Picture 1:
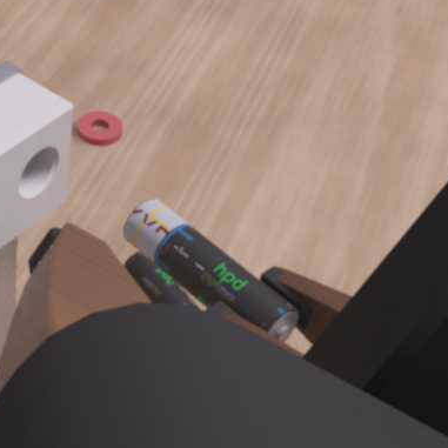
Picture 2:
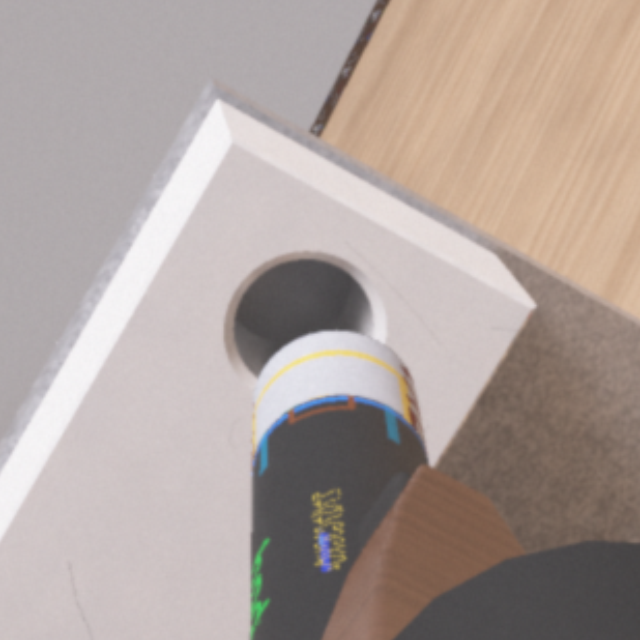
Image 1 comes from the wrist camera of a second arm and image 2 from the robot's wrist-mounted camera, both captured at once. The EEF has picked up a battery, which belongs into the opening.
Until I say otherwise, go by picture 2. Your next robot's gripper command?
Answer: Tilt the battery's tail end 7° right and 5° closer to the camera, pivoting on its tip. Shift the battery 4.5 mm farther from the camera. Then guide it straight in.
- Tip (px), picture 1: [141, 219]
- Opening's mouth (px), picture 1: [39, 172]
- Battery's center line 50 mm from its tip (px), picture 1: [280, 332]
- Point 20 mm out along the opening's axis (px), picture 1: [90, 205]
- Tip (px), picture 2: [334, 403]
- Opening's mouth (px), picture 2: [305, 330]
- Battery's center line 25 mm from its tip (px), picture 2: [347, 554]
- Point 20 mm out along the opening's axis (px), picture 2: [327, 391]
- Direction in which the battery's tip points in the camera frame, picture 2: [-0.01, -0.36, 0.93]
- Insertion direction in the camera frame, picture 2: [-0.10, -0.24, 0.97]
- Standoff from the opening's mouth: 35.7 mm
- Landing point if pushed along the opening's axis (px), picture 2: [294, 291]
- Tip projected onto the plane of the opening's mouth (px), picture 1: [46, 159]
